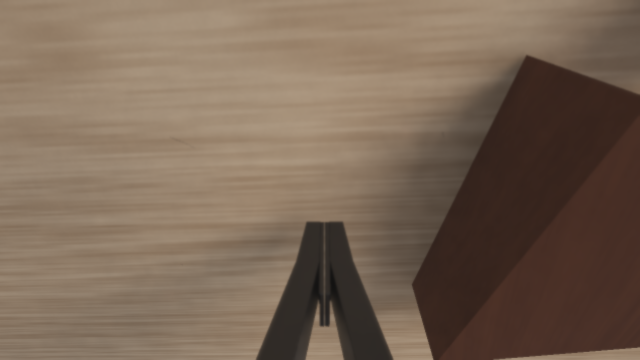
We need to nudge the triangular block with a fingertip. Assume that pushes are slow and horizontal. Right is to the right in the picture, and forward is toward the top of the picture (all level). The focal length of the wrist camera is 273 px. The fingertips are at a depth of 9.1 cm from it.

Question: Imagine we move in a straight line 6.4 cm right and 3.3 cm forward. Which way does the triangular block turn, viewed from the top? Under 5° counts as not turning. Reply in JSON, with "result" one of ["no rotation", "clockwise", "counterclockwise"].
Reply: {"result": "clockwise"}

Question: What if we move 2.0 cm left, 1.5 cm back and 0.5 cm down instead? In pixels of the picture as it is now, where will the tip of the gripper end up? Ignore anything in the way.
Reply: (271, 254)

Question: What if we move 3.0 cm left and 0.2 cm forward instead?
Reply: (235, 234)

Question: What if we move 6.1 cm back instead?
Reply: (323, 329)
